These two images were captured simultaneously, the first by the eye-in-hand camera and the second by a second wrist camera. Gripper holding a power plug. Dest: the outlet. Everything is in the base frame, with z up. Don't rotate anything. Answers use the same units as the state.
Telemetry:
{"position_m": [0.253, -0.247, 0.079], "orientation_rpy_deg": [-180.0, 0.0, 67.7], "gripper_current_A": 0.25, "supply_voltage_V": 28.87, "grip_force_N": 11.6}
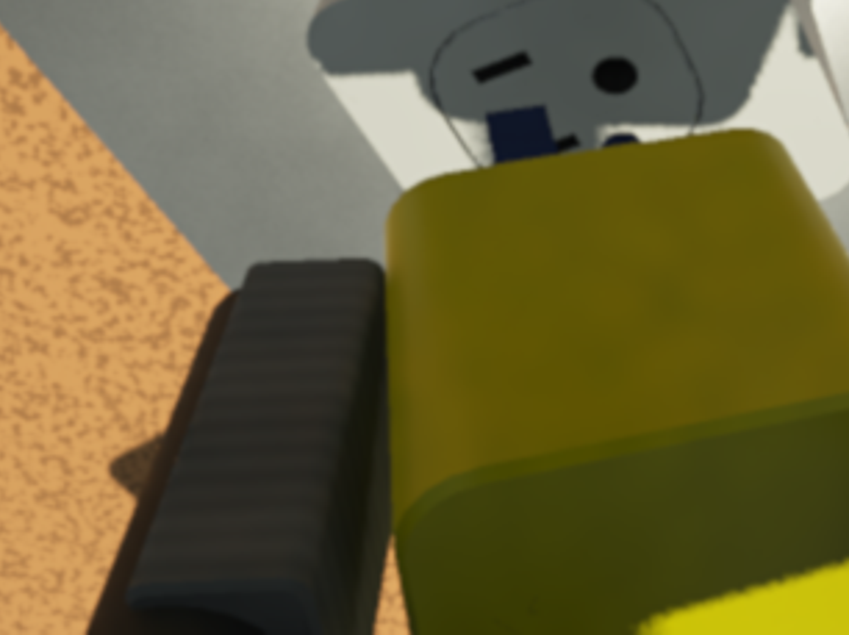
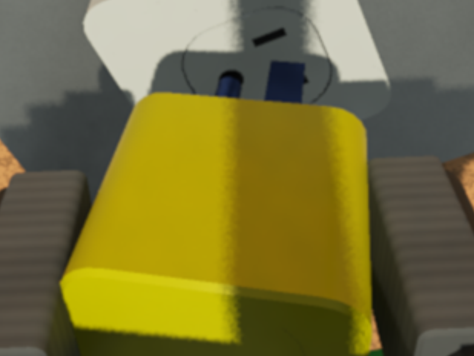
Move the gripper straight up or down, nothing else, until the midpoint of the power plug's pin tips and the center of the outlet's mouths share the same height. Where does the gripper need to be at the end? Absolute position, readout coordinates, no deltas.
[0.253, -0.247, 0.070]
